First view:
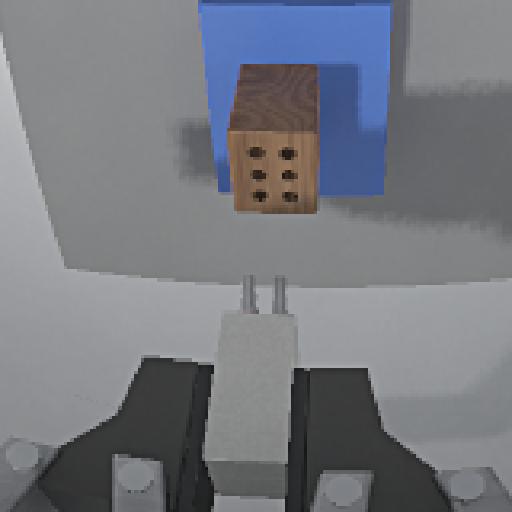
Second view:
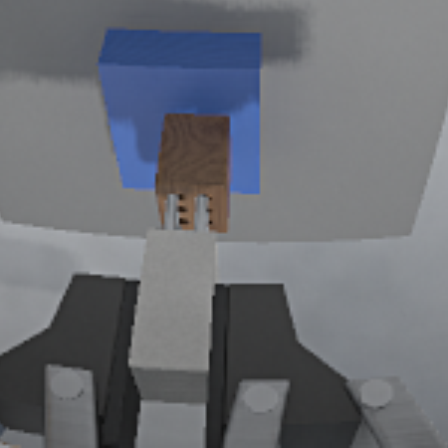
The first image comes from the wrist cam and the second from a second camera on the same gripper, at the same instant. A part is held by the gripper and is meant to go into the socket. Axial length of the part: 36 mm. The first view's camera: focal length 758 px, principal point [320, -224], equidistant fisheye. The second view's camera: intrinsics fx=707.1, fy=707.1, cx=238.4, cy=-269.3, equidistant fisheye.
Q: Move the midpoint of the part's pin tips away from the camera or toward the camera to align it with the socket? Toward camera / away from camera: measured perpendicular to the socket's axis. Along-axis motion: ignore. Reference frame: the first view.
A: Toward

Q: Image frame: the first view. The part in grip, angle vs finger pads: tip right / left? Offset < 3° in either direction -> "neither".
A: neither

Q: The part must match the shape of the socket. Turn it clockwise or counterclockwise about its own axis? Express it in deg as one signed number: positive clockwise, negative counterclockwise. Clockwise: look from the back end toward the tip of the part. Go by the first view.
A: 0

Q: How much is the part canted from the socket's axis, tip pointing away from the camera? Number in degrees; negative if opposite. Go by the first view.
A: -3

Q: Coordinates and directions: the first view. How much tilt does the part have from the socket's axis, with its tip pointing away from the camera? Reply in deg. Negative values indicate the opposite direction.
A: -3

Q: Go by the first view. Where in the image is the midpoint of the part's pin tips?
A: [266, 295]

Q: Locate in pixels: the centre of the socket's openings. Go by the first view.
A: [273, 176]

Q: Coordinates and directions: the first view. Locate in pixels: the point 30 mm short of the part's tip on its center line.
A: [252, 449]

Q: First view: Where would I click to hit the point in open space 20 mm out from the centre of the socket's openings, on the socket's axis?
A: [264, 265]

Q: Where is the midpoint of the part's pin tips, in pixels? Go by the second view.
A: [188, 213]

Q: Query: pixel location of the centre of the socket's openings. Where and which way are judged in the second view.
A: [192, 210]

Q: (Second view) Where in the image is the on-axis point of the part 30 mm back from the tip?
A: [175, 357]

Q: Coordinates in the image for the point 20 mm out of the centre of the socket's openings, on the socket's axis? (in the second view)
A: [185, 291]

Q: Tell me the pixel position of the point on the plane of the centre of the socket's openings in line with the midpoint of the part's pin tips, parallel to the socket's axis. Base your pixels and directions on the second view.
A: [193, 163]

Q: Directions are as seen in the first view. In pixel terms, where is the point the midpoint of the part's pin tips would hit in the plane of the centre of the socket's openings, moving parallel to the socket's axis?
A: [271, 245]

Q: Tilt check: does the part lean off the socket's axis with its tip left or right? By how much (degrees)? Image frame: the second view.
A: 0°
